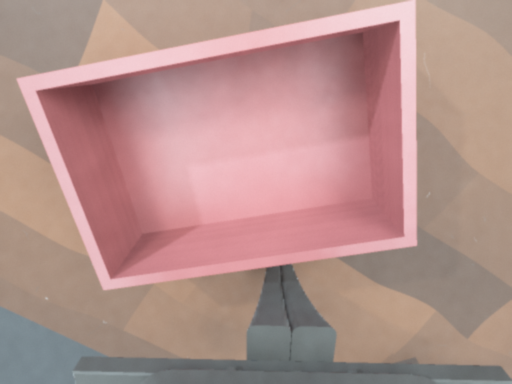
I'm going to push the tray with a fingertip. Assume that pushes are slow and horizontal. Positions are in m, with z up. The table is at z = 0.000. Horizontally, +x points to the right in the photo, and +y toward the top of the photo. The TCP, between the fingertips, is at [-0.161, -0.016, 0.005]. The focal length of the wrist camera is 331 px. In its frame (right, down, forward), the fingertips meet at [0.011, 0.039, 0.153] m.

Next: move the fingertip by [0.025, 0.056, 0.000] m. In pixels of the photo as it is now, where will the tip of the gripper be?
[345, 157]

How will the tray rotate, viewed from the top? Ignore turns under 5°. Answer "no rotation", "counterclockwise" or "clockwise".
counterclockwise

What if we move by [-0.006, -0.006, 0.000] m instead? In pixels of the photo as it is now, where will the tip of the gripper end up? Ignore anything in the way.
[266, 287]

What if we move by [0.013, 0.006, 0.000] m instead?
[308, 266]

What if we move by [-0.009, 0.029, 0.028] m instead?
[258, 252]
